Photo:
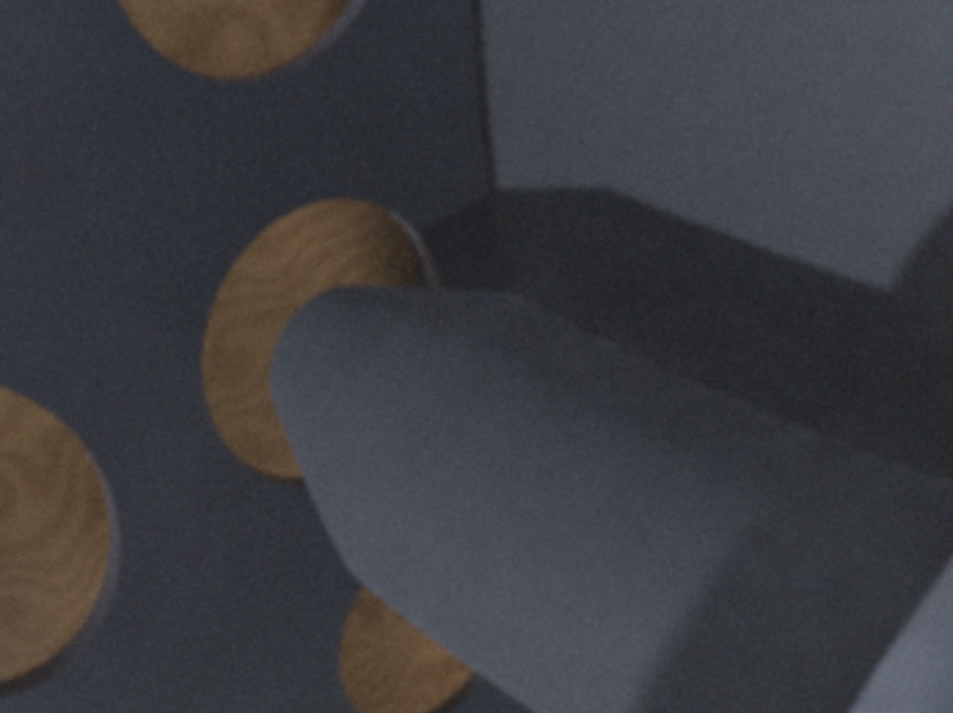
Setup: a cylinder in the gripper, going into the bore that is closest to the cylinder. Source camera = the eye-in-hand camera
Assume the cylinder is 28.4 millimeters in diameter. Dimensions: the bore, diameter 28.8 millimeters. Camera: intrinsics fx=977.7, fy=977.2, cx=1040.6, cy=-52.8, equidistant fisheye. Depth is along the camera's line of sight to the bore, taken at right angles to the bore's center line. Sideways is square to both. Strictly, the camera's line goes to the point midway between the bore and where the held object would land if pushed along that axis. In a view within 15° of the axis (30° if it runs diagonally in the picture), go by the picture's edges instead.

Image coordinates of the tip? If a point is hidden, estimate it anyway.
(339, 364)
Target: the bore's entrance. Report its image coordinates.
(332, 348)
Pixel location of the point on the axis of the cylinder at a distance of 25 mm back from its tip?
(534, 498)
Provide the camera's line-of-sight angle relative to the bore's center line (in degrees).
42
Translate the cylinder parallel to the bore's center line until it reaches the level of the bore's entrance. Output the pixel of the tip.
(324, 353)
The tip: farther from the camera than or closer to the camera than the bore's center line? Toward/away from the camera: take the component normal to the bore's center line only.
closer
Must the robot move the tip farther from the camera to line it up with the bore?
yes
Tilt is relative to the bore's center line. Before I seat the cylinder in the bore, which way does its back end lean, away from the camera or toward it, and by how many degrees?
Away from the camera, by 2 degrees.
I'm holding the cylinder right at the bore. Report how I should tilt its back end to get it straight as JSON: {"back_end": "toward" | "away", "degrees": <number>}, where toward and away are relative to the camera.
{"back_end": "toward", "degrees": 2}
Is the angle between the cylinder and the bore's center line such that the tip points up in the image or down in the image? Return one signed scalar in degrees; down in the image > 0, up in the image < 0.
-1
